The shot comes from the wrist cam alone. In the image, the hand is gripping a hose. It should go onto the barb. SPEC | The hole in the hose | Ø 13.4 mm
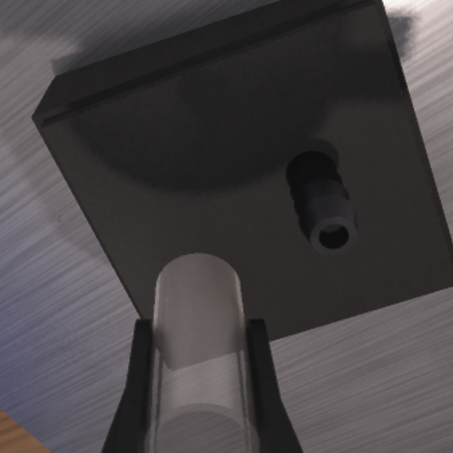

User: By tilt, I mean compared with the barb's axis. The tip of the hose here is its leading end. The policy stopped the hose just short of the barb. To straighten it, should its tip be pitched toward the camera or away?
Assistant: Its tip should be pitched toward the camera.
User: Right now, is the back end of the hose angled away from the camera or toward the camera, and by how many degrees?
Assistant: Toward the camera, 2 degrees
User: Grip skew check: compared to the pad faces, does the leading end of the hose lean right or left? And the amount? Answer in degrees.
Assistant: 0 degrees
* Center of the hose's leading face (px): (198, 288)
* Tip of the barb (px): (333, 236)
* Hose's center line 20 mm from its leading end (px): (199, 367)
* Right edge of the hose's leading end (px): (239, 281)
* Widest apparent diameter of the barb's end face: 48 px
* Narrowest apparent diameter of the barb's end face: 39 px
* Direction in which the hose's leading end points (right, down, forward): [0.00, -0.34, 0.94]
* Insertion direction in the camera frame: [0.00, -0.37, 0.93]
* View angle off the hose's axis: 38 degrees
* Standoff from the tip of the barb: 14.7 mm
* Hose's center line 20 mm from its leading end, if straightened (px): (199, 371)
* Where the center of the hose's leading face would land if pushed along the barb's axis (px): (197, 241)
